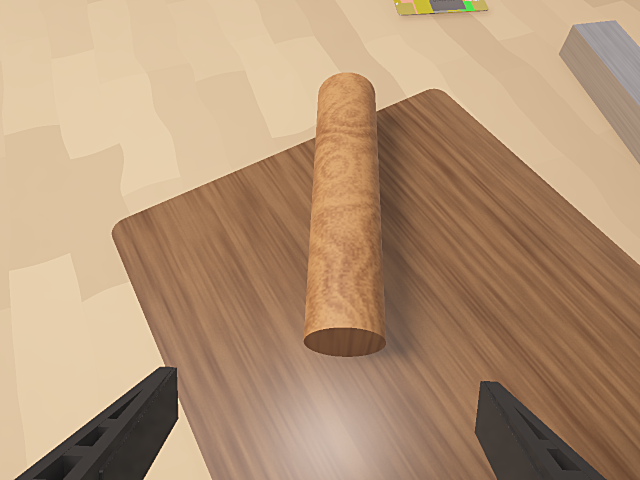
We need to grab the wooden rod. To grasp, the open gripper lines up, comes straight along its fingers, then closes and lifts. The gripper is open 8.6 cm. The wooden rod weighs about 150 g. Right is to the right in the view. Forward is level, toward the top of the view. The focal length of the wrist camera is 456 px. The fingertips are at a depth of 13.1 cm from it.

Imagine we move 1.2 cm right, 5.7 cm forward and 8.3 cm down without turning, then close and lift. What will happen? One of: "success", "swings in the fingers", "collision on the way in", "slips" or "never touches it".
success
